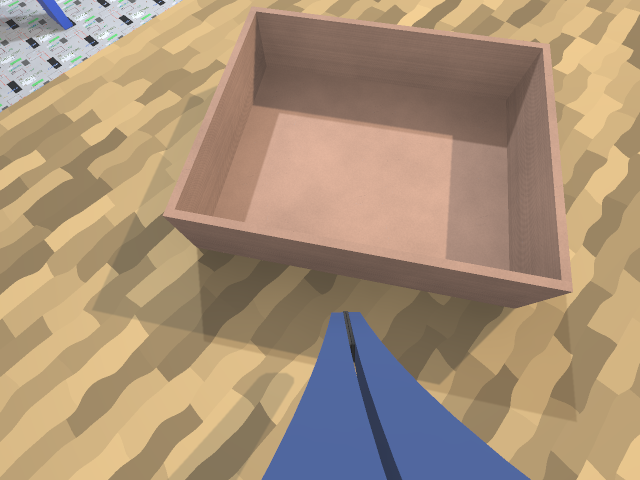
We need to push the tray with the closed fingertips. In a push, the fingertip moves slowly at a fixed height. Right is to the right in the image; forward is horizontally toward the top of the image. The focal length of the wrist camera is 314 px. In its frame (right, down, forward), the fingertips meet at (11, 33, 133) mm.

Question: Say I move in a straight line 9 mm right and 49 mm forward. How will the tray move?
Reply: It slides along with almost no turn.

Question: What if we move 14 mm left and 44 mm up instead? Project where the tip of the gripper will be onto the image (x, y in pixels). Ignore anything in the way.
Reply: (306, 298)

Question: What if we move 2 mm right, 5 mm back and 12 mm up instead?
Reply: (353, 328)
